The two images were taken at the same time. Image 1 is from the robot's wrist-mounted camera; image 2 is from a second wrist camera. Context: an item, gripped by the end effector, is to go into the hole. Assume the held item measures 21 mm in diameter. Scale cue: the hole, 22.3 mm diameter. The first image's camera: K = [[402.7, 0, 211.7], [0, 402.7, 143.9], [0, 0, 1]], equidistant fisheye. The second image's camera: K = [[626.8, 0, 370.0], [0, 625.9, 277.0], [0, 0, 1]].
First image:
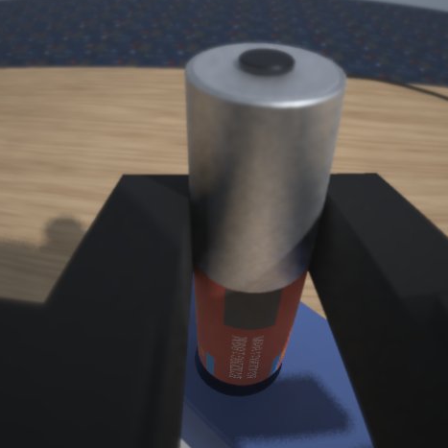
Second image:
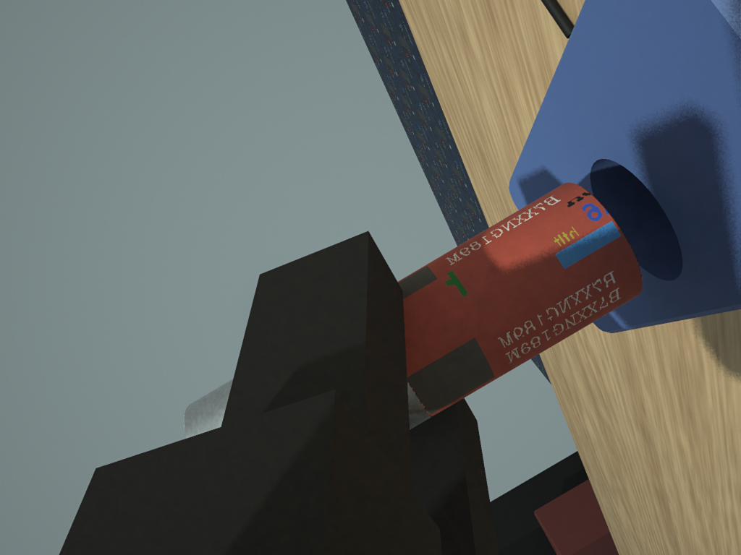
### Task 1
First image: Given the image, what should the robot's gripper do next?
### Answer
It's lined up and straight, so slide it straight in.
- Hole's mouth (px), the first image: [238, 357]
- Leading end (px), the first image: [241, 347]
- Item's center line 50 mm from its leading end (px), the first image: [257, 188]
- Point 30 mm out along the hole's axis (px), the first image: [246, 289]
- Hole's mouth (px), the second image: [633, 220]
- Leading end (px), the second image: [600, 238]
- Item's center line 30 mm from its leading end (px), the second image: [437, 335]
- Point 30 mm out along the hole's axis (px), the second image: [470, 316]
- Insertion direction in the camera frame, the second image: [0.86, -0.51, -0.01]
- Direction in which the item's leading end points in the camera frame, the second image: [0.86, -0.51, -0.01]
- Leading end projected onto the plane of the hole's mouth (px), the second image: [633, 219]
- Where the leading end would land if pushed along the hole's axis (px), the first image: [240, 358]
